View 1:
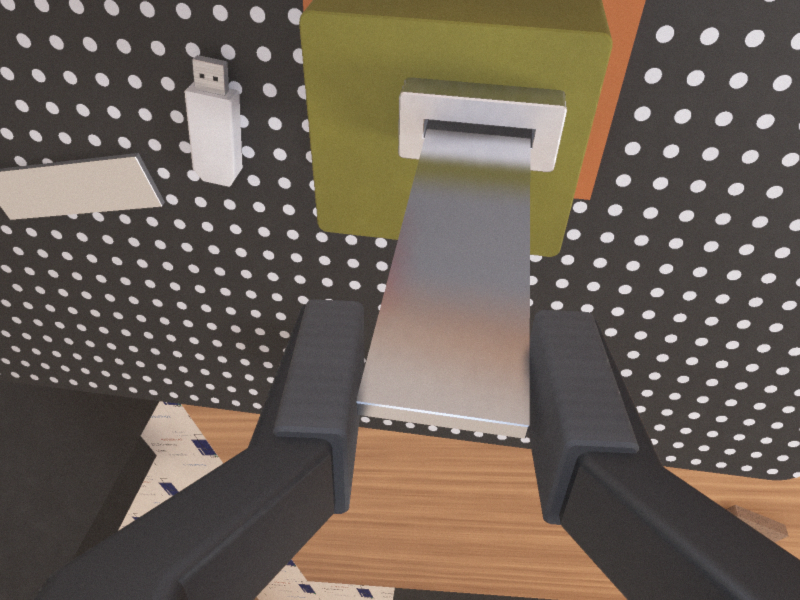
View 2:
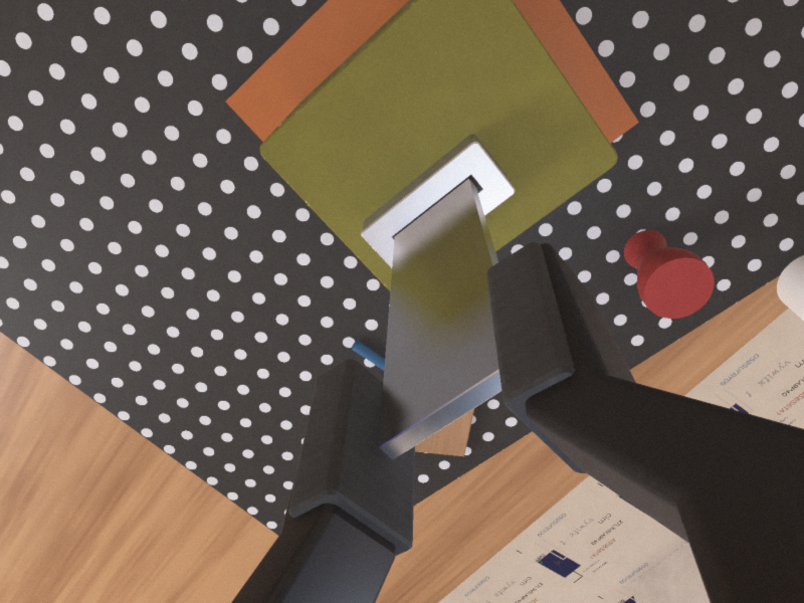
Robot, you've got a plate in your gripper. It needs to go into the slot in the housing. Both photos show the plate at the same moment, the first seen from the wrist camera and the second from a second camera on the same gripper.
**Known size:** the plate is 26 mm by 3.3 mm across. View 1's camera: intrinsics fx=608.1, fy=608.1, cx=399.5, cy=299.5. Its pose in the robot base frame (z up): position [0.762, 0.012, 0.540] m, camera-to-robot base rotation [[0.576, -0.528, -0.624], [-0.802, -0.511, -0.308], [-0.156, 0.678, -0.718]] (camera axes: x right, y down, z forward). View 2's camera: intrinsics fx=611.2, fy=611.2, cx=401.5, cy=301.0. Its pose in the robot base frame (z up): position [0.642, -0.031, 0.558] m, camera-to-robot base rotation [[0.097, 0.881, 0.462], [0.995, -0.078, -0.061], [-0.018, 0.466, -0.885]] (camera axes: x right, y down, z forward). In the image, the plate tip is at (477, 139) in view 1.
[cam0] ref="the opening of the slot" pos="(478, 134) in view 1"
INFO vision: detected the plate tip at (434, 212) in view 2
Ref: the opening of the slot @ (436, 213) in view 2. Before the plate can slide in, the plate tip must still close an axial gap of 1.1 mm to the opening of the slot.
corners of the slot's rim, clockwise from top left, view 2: (392, 237), (471, 174), (482, 189), (404, 250)
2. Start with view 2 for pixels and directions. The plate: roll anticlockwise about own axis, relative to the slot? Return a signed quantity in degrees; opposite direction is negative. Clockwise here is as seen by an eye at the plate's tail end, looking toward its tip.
0
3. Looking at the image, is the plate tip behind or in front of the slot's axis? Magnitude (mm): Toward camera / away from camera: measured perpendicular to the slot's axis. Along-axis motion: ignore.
in front, 0.7 mm
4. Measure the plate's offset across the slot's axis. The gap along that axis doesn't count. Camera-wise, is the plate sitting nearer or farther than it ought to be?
nearer
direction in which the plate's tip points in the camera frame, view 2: [0.02, -0.47, 0.88]
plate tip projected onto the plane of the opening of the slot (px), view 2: (434, 211)
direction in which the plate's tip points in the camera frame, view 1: [0.16, -0.68, 0.72]
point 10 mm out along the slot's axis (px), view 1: (475, 153)
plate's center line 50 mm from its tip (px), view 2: (441, 296)
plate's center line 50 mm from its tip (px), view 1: (461, 264)
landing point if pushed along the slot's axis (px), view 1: (477, 137)
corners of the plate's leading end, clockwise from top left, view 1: (427, 128), (530, 138), (528, 150), (426, 140)
